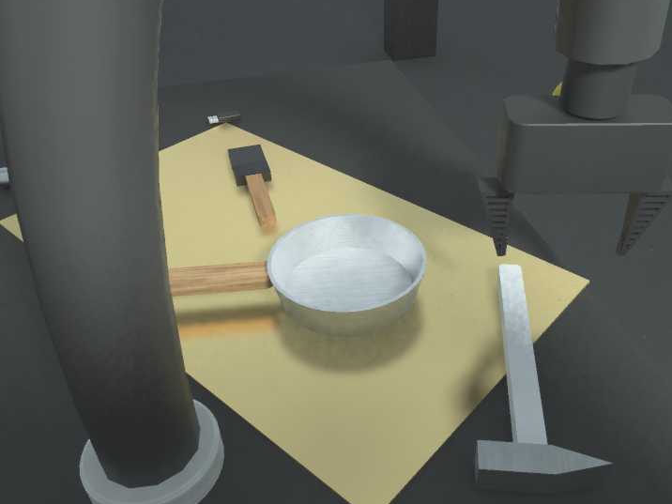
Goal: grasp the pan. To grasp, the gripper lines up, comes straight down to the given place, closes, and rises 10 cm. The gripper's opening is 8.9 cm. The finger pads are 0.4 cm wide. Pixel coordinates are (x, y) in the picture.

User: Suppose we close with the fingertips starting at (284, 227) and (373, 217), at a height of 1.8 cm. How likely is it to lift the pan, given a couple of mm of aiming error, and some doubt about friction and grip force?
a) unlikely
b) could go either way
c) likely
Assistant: a
